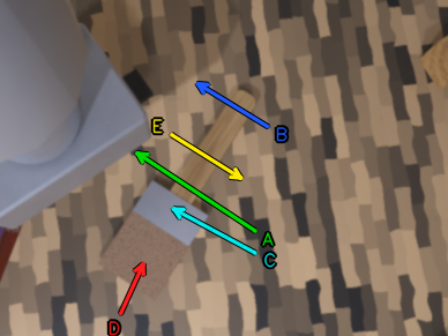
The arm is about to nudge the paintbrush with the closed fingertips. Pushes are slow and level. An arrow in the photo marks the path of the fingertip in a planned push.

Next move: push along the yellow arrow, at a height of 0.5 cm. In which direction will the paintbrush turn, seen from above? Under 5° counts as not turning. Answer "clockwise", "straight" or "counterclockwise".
clockwise
